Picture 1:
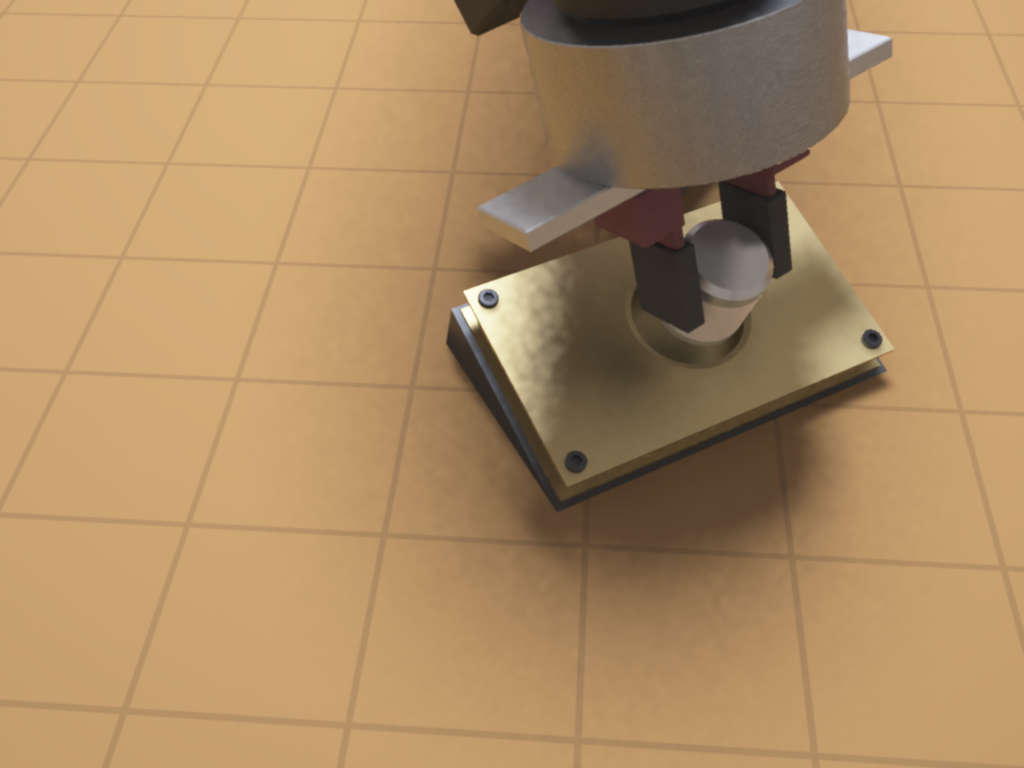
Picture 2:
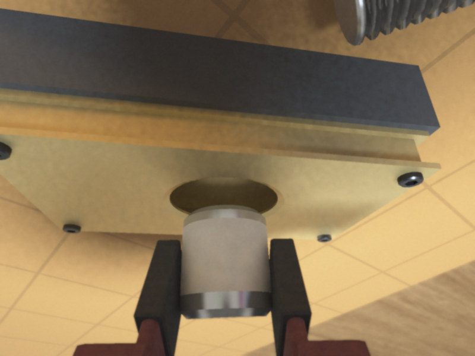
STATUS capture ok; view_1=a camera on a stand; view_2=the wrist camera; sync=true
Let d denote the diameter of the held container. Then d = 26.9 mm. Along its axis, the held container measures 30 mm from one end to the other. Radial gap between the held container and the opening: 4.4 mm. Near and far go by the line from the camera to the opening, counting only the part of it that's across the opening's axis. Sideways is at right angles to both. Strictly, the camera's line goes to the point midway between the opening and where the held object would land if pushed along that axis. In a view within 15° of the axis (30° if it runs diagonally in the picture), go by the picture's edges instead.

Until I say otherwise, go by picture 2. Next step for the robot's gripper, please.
It's lined up and straight, so slide it straight in.
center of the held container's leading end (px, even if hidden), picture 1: (696, 309)
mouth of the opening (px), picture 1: (688, 311)
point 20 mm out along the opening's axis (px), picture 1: (706, 276)
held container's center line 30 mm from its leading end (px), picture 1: (729, 256)
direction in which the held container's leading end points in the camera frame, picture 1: [-0.16, 0.44, 0.89]
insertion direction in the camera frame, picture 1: [-0.12, 0.45, 0.88]
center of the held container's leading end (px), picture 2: (224, 216)
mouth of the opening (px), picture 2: (224, 204)
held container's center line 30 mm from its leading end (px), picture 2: (226, 316)
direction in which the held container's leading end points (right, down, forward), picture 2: [-0.04, -0.90, 0.43]
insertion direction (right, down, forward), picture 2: [-0.01, -0.89, 0.46]
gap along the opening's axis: 4 mm
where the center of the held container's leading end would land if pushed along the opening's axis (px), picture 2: (224, 206)
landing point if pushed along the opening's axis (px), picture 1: (692, 315)
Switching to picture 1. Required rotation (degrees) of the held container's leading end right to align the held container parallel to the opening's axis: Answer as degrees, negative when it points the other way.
2
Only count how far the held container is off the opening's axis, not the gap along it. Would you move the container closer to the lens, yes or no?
No
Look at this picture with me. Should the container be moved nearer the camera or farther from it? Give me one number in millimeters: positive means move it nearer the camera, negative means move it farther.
-1 mm
